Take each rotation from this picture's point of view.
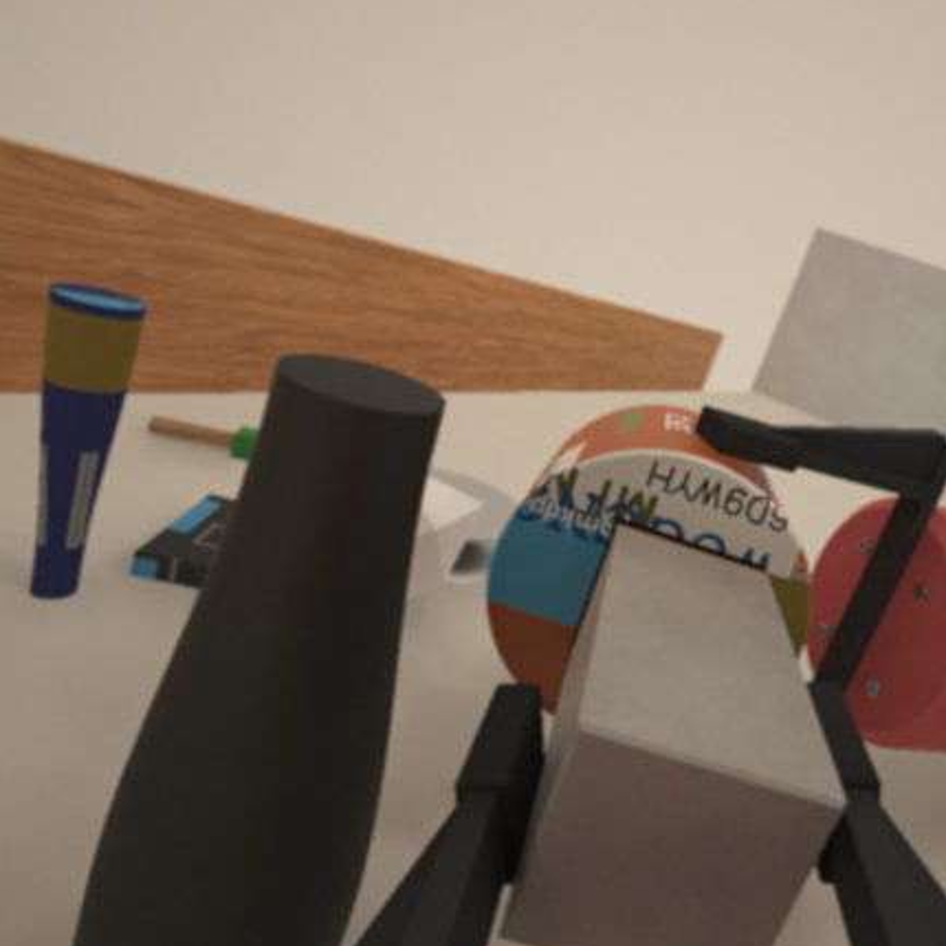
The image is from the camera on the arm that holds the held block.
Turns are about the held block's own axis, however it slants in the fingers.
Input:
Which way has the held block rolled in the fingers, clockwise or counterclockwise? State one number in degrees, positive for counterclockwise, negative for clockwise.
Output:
-20
